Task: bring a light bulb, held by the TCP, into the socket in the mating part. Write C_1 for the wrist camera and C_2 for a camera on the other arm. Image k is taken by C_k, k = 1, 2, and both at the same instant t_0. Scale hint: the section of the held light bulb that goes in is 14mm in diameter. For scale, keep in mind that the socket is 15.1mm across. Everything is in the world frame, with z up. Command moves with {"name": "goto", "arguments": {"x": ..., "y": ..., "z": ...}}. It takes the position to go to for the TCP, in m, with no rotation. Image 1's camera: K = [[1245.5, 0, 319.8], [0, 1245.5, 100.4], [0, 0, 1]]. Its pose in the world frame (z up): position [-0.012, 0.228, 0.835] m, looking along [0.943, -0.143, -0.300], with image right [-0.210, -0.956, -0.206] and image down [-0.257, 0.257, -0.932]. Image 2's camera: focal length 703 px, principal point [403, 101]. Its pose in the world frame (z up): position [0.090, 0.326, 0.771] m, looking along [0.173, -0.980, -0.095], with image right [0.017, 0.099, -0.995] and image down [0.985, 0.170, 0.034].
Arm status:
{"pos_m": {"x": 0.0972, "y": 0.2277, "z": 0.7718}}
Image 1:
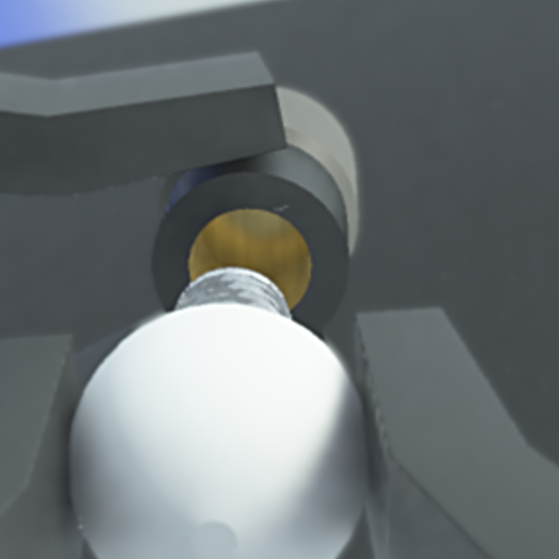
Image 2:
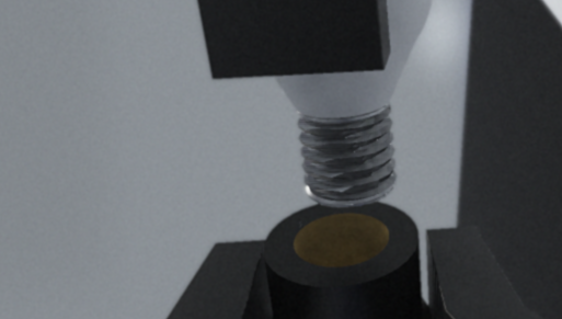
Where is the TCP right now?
{"x": 0.0972, "y": 0.2277, "z": 0.7718}
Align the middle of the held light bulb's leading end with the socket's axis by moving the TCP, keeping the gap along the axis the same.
{"name": "goto", "arguments": {"x": 0.0969, "y": 0.2257, "z": 0.7741}}
